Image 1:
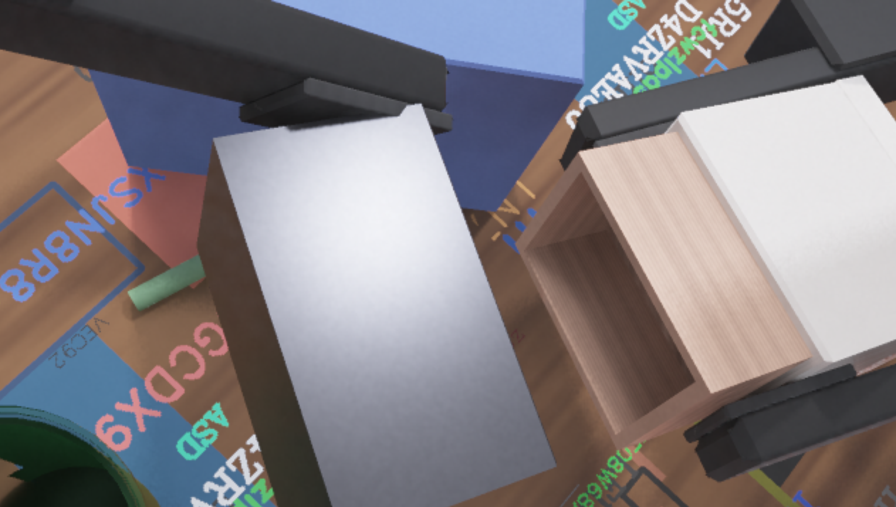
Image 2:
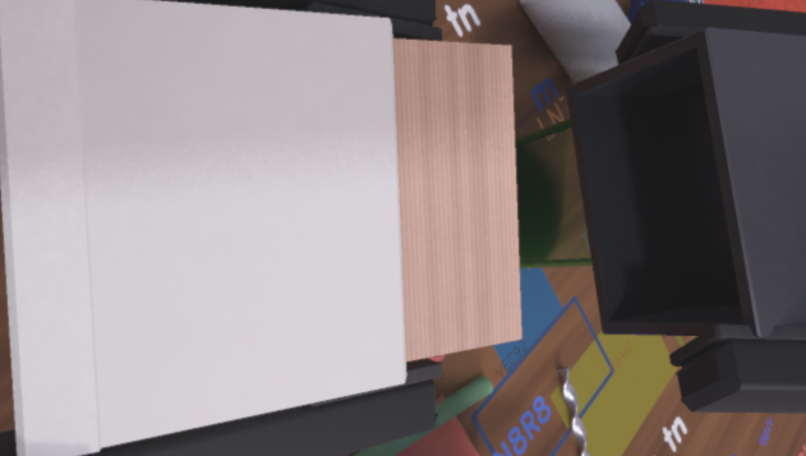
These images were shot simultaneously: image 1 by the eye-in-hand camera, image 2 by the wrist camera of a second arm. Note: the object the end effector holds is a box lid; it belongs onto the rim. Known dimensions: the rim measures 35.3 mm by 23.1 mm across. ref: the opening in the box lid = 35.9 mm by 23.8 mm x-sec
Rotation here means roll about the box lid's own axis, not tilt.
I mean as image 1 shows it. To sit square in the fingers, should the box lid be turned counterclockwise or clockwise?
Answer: Clockwise
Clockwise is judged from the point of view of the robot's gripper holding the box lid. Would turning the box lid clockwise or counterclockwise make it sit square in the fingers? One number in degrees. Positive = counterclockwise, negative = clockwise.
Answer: -17
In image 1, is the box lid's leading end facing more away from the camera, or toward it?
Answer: Away
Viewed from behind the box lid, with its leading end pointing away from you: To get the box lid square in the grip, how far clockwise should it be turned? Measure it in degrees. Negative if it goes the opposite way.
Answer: 17
